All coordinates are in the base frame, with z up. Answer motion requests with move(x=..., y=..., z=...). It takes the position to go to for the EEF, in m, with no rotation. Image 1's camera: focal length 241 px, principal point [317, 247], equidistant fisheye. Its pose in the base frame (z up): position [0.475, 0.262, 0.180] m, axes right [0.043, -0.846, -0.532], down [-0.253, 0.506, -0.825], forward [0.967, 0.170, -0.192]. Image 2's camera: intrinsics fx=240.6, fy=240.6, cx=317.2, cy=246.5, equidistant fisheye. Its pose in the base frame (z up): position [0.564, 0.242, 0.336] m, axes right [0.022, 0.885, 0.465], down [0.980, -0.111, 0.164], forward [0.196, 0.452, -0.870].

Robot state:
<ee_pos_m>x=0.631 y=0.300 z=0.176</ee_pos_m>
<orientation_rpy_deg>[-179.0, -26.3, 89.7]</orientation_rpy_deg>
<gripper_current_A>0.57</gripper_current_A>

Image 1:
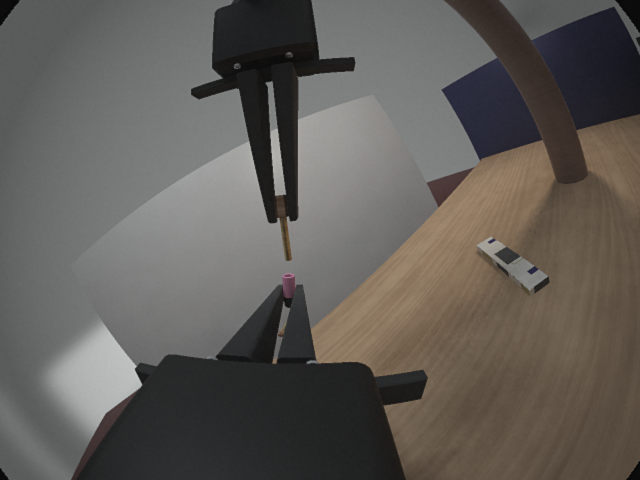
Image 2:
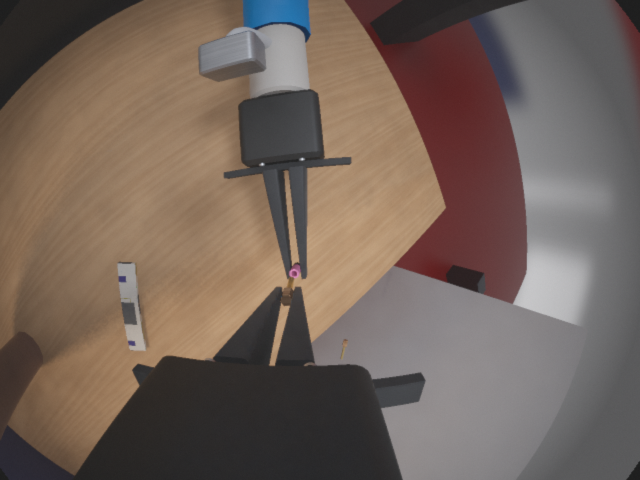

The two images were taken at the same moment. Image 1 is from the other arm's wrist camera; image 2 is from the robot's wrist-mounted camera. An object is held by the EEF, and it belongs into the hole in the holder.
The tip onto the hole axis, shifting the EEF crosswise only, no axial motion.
move(x=0.630, y=0.301, z=0.176)
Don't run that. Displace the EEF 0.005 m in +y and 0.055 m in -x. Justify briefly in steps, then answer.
Now at x=0.631 y=0.300 z=0.176
Move by x=-0.055 y=0.005 z=0.000
x: 0.631 - 0.055 = 0.576
y: 0.300 + 0.005 = 0.305
z: 0.176 + 0.000 = 0.176
Answer: move(x=0.576, y=0.305, z=0.176)
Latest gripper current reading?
0.57 A
